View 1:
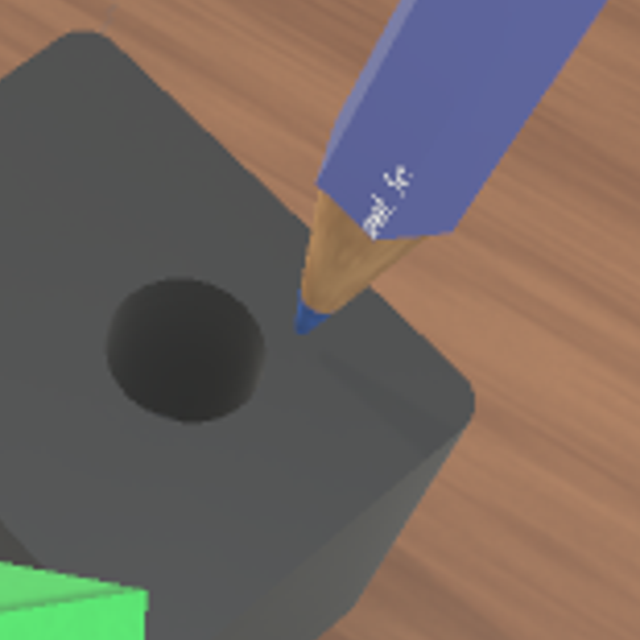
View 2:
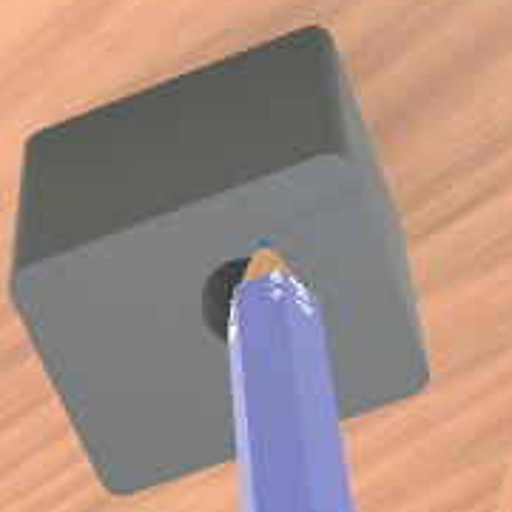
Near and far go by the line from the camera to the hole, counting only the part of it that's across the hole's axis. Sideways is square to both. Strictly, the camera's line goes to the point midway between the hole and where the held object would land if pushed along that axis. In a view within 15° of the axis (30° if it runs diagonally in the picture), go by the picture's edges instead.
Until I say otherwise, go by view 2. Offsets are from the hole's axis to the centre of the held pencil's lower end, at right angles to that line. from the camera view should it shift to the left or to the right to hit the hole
to the left
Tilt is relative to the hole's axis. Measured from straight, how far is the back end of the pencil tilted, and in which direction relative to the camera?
5°, toward the camera
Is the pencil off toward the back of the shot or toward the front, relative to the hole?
Toward the front
